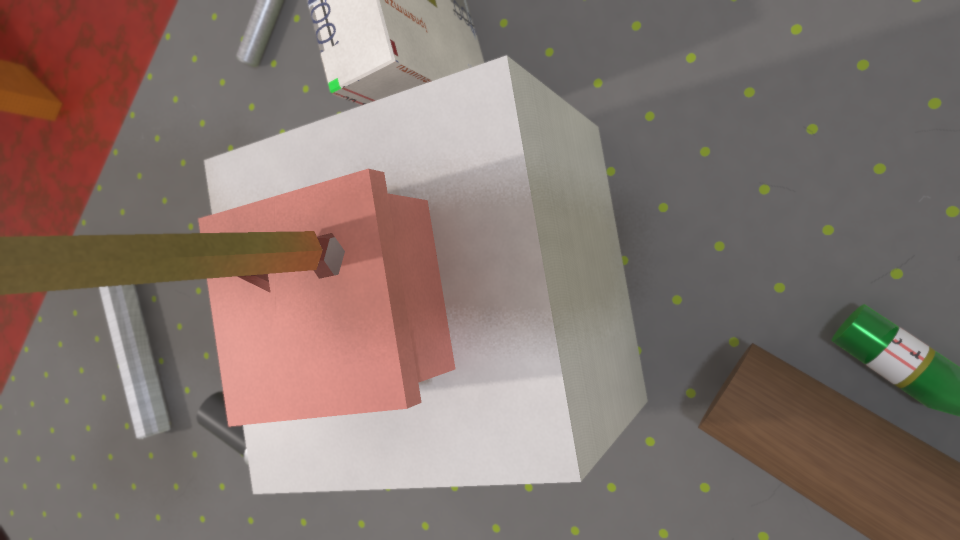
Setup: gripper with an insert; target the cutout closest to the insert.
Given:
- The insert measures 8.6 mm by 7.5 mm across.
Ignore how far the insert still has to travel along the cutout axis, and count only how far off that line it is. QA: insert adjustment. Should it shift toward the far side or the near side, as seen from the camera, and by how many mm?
Near side, 1.8 mm
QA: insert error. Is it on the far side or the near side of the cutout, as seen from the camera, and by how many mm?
Far side, 1.8 mm
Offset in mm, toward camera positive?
-1.8 mm
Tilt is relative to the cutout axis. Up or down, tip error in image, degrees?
Up 3°
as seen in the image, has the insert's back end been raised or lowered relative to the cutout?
it's been lowered.
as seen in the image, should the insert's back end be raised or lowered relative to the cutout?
it should be raised.
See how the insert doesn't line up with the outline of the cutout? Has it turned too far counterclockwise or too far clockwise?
clockwise
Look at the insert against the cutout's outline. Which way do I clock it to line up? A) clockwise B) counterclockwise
B
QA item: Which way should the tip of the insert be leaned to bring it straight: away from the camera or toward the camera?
The tip should be leaned 12° away from the camera.
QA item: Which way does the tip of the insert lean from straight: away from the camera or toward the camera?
The tip leans 12° toward the camera.
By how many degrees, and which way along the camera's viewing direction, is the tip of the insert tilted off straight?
12° toward the camera
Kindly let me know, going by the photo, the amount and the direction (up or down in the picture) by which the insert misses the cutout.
Up, 1.0 mm
